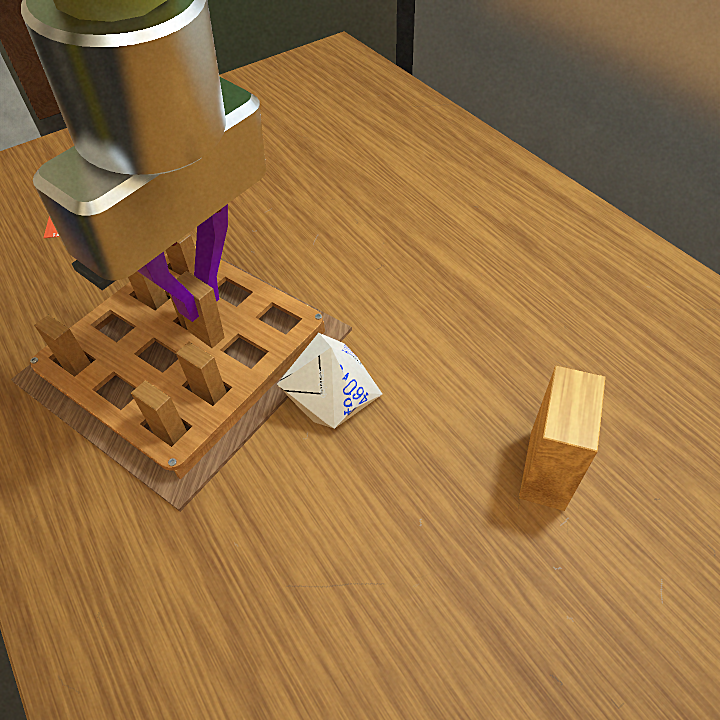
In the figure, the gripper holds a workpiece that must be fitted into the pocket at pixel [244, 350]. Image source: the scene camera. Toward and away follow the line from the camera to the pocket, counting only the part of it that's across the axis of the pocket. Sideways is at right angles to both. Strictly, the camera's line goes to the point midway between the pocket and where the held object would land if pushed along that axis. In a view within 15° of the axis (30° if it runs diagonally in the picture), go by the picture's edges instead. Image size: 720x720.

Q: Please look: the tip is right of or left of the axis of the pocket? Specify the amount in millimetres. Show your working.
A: Tip at [206, 334], pocket at [244, 350]
Gap along the axis ≈ 26.9 mm
Pushed straight in, it lands at [214, 357]
Its miss has a component of 30.6 px left
Scale that way ≈ 1.34 px/mm
Offset = 30.6 / 1.34 = 22.8 mm
=> left, 22.8 mm

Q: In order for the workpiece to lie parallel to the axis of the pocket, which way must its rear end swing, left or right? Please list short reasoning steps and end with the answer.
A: Tip at [206, 334]
50 mm back along its center line: [193, 289]
If it were straight, that would be at [189, 285]
The difference has a component of 3.5 px right
At about 1.55 px/mm, that's 3.5 / 1.55 = 2.3 mm
Its rear end leans asin(2.3 / 50) = 3° that way, so its tip points left
=> left

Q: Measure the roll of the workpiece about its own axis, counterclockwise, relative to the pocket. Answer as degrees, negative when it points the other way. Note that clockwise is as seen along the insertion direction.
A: -2

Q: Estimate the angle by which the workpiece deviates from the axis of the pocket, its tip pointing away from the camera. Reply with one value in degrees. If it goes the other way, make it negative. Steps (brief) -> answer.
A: If it were straight, the workpiece would be seen about 43° from end-on
It's seen about 38° from end-on
Its rear end leans 43 - 38 = 5° toward the camera, so its tip points away from the camera
=> +5

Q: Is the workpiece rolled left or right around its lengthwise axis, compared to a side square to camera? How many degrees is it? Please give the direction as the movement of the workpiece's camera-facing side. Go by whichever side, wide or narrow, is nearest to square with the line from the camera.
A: right, 33 degrees

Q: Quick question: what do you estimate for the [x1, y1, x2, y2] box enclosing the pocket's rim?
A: [219, 333, 269, 369]

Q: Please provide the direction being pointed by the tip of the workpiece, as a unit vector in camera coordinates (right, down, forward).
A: [-0.03, 0.56, 0.83]

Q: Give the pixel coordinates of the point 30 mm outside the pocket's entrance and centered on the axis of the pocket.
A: [236, 324]

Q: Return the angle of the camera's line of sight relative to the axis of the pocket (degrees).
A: 41 degrees

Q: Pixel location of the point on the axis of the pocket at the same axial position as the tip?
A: [237, 327]
